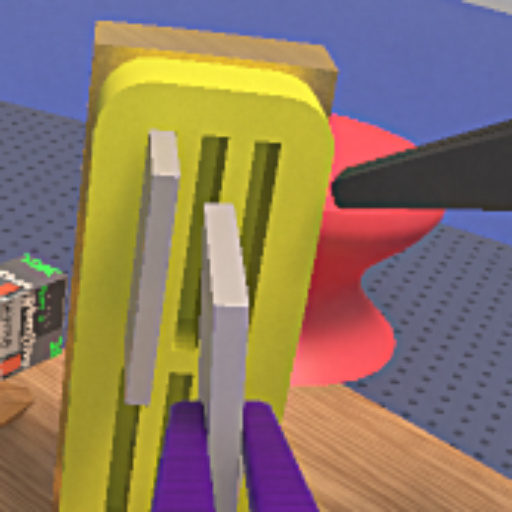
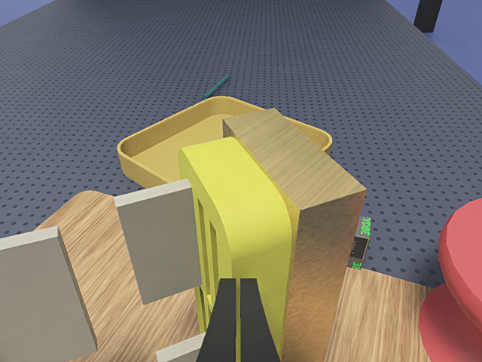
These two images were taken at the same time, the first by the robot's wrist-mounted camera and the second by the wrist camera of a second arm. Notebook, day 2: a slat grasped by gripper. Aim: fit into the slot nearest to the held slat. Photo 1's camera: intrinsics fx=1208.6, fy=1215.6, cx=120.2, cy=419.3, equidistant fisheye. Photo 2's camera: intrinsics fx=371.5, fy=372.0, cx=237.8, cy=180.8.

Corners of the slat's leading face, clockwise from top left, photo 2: (58, 225), (97, 339), (98, 351), (57, 236)
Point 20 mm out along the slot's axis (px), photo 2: (147, 276)

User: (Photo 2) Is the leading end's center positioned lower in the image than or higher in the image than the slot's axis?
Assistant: Higher

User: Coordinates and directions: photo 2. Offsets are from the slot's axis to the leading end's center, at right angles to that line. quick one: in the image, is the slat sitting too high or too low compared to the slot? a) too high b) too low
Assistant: a

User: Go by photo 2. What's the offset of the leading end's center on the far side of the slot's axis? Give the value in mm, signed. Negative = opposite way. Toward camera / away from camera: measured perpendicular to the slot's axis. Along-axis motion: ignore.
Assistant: -1.4
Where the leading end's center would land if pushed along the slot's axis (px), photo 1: (200, 240)
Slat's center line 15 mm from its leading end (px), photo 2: (25, 309)
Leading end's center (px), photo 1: (213, 334)
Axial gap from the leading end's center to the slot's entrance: 40.3 mm
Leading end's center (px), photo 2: (80, 294)
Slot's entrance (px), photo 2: (205, 257)
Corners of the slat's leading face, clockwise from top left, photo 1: (204, 203), (233, 204), (222, 452), (195, 451)
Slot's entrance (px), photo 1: (199, 248)

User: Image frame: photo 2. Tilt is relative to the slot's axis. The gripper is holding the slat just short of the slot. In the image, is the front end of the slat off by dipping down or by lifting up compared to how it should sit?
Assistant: down

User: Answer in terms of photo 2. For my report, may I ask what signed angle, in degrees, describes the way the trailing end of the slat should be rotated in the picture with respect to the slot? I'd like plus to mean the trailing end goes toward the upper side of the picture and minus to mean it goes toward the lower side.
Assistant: -2.4°
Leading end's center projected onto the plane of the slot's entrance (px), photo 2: (204, 253)
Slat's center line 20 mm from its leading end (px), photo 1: (218, 390)

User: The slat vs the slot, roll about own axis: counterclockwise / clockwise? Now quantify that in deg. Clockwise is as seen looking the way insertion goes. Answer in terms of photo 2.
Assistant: 5.8° counterclockwise

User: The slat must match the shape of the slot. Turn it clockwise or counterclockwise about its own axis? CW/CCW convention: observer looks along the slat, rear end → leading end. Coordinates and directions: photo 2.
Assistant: Clockwise

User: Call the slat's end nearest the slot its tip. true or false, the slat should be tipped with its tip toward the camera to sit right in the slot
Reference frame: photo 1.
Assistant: true

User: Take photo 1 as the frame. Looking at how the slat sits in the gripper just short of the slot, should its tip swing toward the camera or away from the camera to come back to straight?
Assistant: Its tip should swing 2.0° toward the camera.

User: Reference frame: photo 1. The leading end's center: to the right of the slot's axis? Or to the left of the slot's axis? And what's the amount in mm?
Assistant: 0.4 mm right
